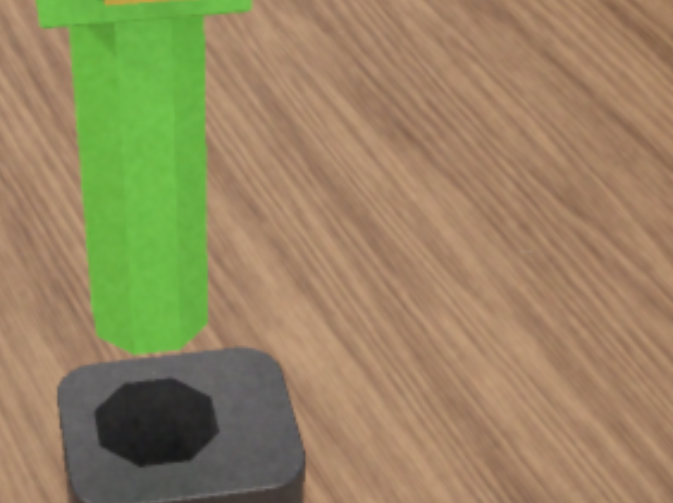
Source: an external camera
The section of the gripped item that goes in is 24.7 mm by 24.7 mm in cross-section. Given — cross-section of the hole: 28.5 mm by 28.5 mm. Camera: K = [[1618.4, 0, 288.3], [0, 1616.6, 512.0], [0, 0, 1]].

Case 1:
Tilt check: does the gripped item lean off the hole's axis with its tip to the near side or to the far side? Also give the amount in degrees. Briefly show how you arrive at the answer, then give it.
Tip at (149, 314)
50 mm back along its center line: (140, 126)
If it were straight, that would be at (140, 126)
The difference has a component of 0.9 px to the near side
At about 2.94 px/mm, that's 0.9 / 2.94 = 0.3 mm
Its rear end leans asin(0.3 / 50) = 0° that way
Final answer: 0°
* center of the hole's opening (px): (156, 421)
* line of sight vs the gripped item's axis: 48°
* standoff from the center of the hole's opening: 32.6 mm
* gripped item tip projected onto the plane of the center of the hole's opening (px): (154, 418)
